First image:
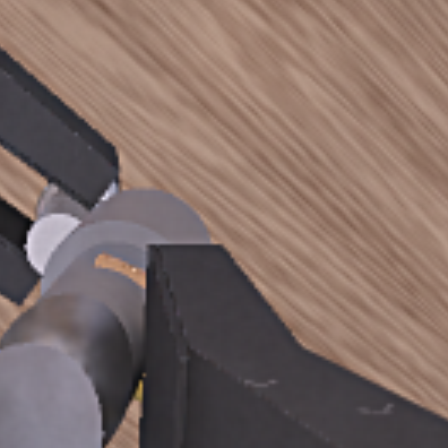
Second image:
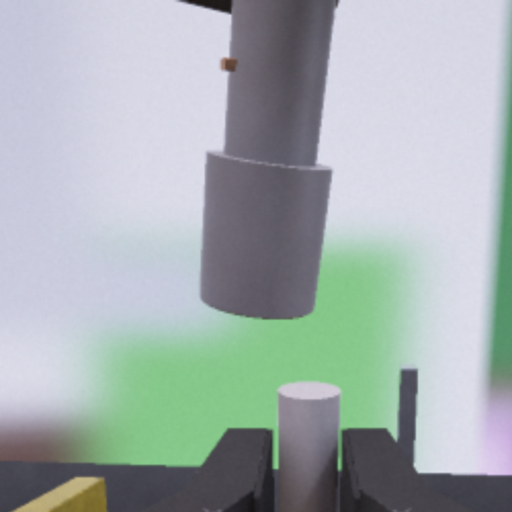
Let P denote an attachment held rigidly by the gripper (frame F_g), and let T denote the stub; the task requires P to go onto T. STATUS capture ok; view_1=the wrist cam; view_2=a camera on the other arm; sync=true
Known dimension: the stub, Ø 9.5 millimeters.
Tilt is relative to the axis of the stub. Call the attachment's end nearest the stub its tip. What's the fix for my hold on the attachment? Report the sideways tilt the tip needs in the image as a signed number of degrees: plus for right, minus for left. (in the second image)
6°
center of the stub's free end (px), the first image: x=59, y=247
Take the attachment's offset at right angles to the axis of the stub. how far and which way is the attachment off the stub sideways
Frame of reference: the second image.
7.9 mm left
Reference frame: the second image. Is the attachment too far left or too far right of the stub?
left
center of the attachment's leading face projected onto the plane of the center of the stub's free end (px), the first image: x=145, y=239
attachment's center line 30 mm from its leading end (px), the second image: x=277, y=78
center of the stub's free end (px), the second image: x=309, y=390
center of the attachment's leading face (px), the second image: x=257, y=302
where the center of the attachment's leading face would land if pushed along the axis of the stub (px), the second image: x=258, y=374
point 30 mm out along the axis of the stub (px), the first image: x=36, y=298
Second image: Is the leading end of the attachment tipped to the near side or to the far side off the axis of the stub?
far side
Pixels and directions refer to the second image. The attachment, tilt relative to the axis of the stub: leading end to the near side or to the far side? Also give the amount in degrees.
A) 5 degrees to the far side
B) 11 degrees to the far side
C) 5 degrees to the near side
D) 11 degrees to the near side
A
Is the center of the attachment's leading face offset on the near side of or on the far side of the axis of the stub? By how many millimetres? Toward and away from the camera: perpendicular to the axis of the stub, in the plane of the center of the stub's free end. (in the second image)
far side, 9.3 mm
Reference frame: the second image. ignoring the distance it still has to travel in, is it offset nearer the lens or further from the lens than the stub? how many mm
further from the lens, 9.3 mm
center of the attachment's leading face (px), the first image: x=144, y=256
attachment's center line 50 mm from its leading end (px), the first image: x=55, y=390
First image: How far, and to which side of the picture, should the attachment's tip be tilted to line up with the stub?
8° to the left
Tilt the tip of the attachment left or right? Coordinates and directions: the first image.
Left
